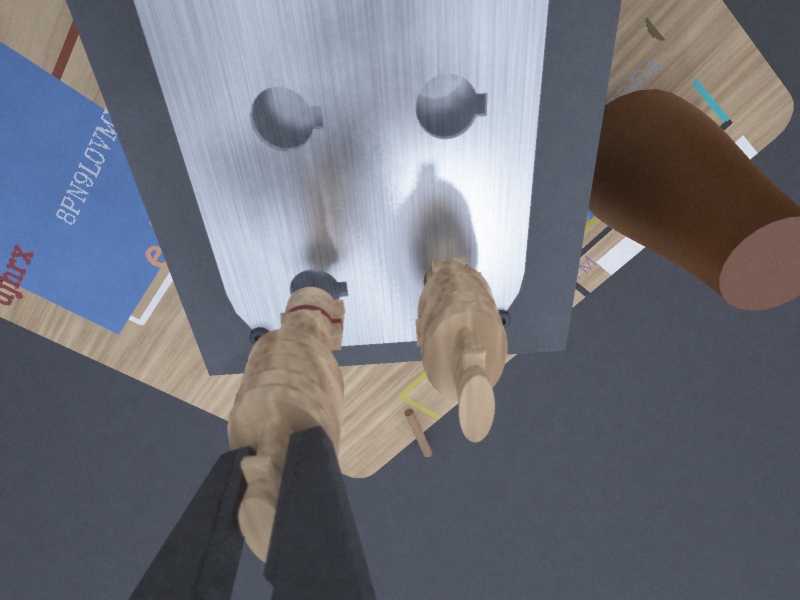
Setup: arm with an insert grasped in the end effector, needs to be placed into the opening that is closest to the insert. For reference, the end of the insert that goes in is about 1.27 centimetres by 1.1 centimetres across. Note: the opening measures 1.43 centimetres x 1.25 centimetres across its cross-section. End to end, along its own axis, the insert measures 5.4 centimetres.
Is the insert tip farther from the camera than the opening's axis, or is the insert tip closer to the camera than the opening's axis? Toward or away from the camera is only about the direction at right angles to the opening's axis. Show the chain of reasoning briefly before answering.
Tip at (312, 306), opening at (315, 291)
Gap along the axis ≈ 11.1 mm
Pushed straight in, it lands at (317, 280)
Its miss has a component of 11.2 px closer to the camera
Scale that way ≈ 3.42 px/mm
Offset = 11.2 / 3.42 = 3.3 mm
=> closer
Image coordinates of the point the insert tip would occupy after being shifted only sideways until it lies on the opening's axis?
(309, 317)
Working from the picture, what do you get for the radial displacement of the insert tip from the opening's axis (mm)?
3.3
